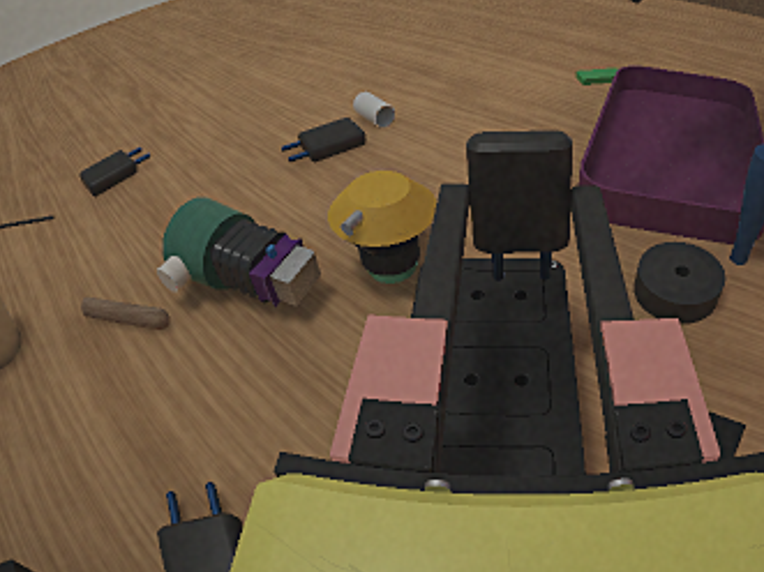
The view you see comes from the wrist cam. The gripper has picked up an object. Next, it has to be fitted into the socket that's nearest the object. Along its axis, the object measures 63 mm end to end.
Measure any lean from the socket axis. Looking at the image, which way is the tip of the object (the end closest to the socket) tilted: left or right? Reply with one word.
right
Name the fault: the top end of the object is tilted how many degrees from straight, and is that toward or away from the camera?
5.6 degrees away from the camera
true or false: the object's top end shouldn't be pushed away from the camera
true
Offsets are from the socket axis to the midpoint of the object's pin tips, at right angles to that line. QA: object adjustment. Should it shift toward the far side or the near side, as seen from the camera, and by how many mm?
Far side, 6.3 mm
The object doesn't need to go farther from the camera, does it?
Yes, it does.
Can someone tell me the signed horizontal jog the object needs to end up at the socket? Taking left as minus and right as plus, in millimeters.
-9.6 mm
